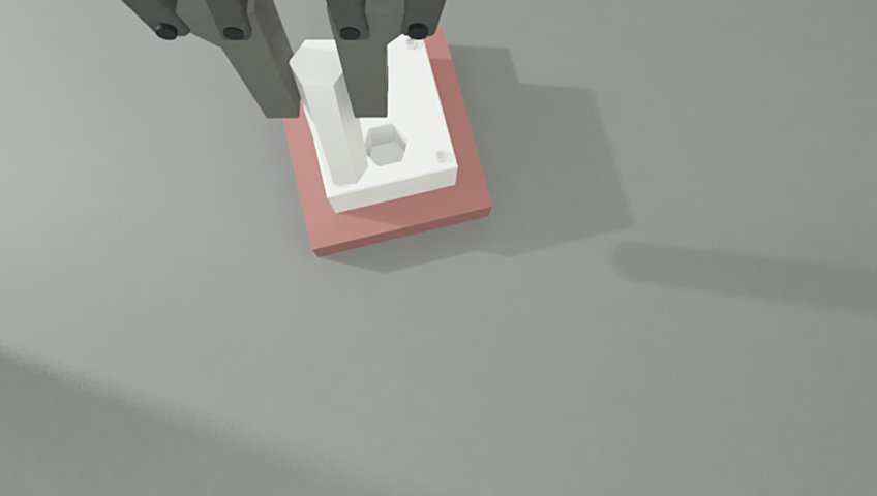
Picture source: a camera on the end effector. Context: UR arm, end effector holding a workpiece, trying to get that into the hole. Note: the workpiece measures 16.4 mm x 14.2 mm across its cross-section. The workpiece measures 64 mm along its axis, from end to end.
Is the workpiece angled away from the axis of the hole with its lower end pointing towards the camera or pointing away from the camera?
towards
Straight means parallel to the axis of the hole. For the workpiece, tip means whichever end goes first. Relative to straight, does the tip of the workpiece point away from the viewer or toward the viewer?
toward
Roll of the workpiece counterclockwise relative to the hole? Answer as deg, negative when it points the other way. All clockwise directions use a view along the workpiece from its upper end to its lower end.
-14
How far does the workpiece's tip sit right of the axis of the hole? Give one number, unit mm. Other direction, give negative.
-16.4
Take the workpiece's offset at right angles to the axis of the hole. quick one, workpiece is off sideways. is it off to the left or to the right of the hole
to the left
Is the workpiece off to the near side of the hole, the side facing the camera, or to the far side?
near
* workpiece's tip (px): (346, 166)
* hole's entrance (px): (385, 144)
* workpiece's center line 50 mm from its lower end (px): (326, 91)
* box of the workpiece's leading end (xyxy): [324, 149, 367, 184]
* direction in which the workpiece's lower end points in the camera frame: [-0.02, 0.33, 0.95]
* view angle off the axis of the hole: 20°
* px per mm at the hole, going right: 2.5
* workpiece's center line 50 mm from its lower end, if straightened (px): (326, 112)
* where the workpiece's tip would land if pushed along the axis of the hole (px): (351, 182)
